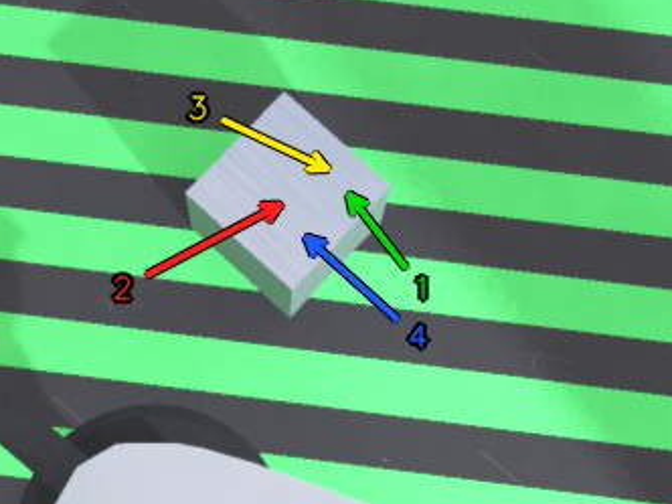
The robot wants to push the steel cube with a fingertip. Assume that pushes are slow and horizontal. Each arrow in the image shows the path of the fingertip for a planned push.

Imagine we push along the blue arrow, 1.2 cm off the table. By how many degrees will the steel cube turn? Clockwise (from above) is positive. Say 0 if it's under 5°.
0
